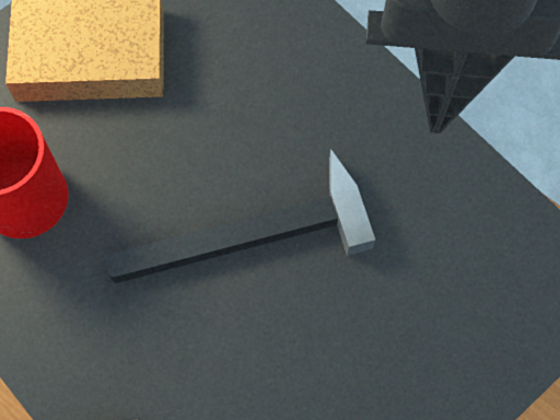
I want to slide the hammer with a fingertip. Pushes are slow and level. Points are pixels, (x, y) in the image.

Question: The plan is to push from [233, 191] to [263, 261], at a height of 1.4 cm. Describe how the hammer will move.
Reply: It slides, and turns counterclockwise by about 30° (seen from above).
